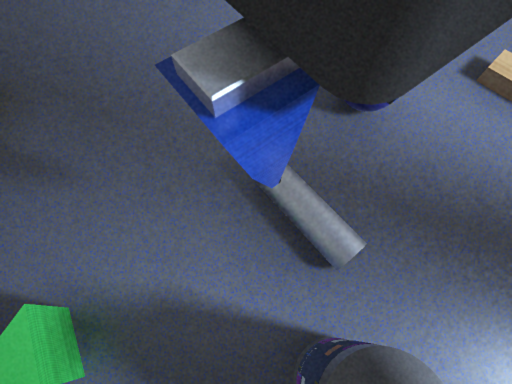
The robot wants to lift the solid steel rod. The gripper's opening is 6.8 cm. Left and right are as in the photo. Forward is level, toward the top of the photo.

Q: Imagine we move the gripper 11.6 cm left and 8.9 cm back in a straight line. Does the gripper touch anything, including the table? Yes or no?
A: No
